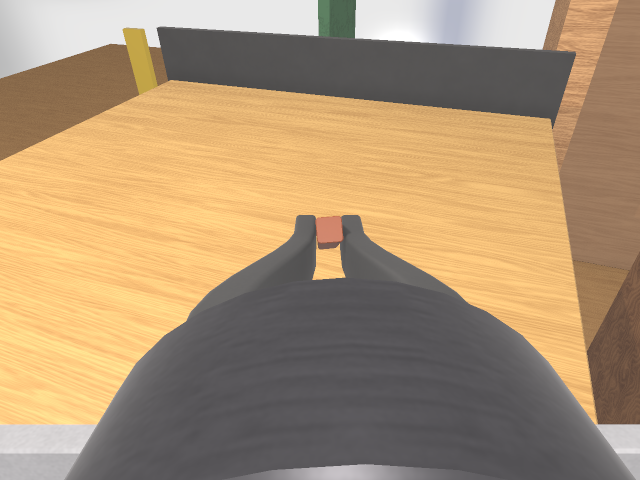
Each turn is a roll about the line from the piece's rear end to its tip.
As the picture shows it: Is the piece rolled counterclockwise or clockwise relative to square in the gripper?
Counterclockwise
